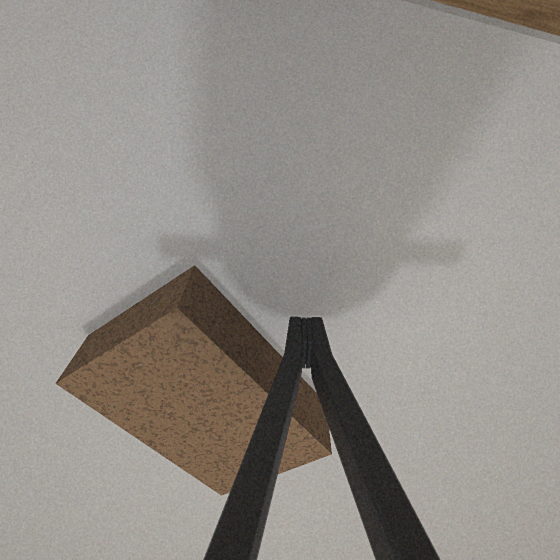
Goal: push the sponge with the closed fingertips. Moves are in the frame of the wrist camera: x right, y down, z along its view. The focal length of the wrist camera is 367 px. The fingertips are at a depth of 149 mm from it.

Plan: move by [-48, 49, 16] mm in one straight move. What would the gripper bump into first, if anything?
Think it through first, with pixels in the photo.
Path of the gripper's tip: [305, 330] to [195, 435]
Height above the table: 15 mm to 29 mm
After 16 mm, a finger hits the sponge at [259, 386].
Answer: The sponge

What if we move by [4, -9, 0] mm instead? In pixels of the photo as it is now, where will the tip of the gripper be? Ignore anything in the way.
[315, 307]
